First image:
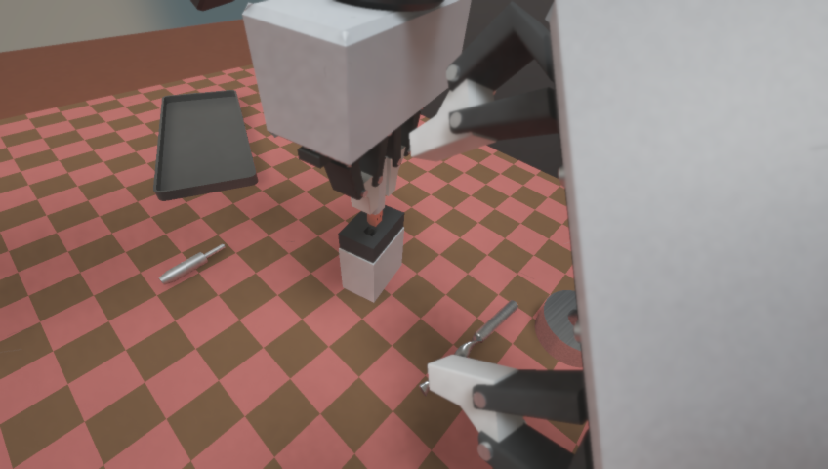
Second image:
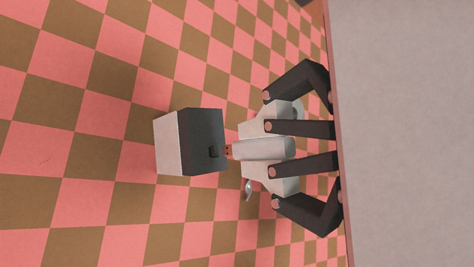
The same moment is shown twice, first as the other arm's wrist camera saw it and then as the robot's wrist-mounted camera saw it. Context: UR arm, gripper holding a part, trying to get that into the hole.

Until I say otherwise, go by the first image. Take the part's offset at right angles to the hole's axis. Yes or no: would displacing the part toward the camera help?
No
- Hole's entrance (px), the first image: (370, 230)
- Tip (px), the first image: (374, 221)
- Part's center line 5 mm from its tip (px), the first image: (374, 216)
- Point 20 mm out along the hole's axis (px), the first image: (370, 209)
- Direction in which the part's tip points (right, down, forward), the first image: [-0.10, 0.70, 0.71]
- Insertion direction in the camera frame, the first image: [-0.07, 0.72, 0.69]
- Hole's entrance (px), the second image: (213, 151)
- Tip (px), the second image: (225, 150)
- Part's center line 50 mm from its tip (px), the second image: (290, 147)
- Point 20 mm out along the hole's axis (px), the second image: (231, 150)
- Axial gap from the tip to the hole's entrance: 10 mm
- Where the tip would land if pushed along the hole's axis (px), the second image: (217, 151)
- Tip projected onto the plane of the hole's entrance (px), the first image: (374, 232)
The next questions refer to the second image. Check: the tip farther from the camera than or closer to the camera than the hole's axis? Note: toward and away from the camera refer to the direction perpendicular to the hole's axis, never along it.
Farther
